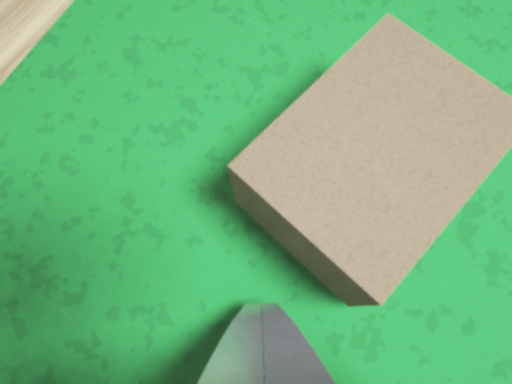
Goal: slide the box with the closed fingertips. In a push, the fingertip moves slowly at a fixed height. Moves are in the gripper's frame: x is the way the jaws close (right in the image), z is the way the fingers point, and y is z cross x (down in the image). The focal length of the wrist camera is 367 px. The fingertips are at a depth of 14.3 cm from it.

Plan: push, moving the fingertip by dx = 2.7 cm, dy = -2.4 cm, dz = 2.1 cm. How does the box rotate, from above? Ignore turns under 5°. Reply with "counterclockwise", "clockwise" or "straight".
straight
